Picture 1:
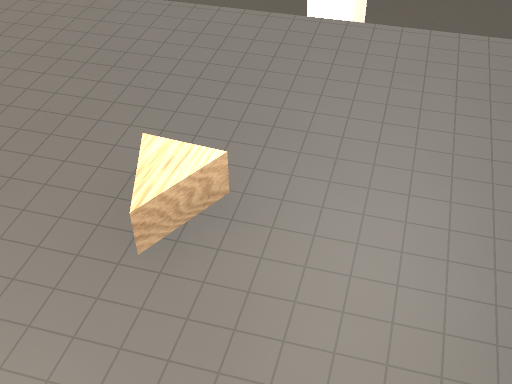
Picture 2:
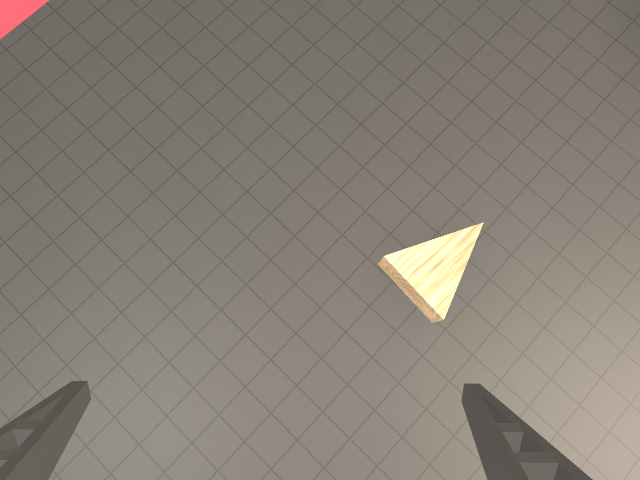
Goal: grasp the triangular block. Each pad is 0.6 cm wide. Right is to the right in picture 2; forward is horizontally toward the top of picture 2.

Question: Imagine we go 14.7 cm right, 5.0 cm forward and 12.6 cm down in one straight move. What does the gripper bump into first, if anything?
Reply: Nothing
